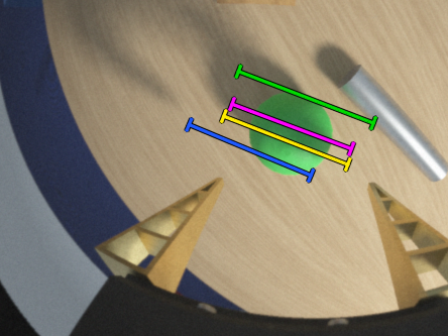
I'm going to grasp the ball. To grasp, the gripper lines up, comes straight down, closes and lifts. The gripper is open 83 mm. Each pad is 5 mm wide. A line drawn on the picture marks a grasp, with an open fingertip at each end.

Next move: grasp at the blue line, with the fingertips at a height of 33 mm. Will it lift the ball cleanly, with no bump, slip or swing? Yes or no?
No
